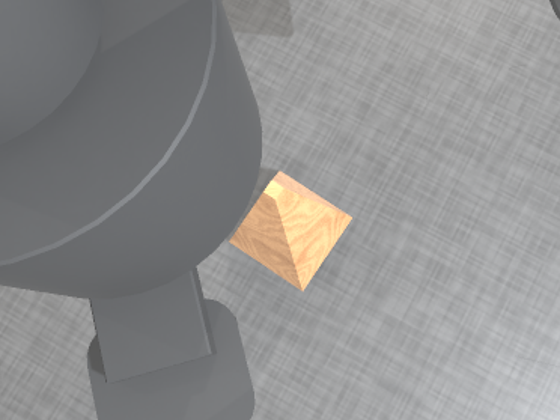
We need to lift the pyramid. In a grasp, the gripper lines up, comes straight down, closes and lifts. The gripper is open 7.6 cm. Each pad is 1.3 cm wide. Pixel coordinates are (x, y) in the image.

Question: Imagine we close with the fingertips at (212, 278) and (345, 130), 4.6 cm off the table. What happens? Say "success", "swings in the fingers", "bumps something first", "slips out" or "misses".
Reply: success
